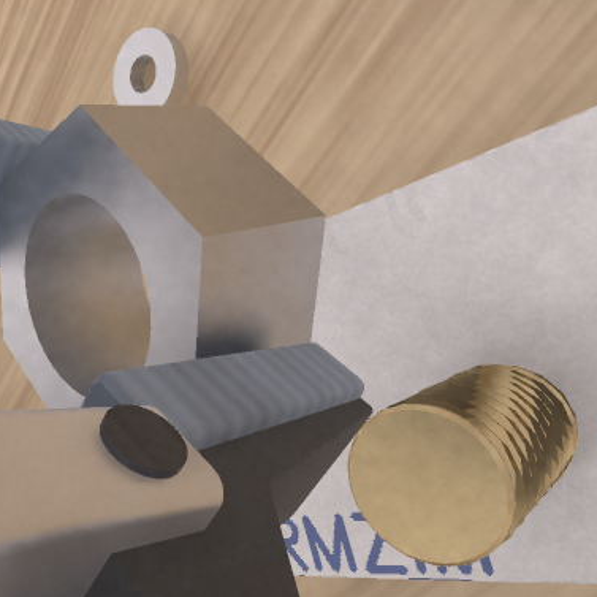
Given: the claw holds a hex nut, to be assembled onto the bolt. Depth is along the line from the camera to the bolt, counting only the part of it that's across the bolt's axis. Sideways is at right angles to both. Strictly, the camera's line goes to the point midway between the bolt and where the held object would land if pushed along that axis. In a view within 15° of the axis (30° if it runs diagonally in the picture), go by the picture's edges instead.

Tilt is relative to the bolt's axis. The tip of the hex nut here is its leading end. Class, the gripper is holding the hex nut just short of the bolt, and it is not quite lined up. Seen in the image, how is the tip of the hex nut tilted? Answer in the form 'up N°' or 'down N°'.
up 4°
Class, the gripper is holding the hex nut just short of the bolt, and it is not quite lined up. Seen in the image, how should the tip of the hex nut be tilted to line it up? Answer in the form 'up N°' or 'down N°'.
down 4°
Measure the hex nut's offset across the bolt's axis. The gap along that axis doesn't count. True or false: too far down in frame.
False
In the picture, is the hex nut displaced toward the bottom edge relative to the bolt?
No
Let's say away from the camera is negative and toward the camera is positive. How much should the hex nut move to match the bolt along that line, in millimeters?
+7.8 mm
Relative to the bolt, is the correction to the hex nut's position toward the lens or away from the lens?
Toward the lens
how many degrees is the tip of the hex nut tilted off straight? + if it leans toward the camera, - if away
+7°
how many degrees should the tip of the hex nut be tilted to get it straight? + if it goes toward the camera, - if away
-7°
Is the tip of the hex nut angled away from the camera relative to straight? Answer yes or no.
no
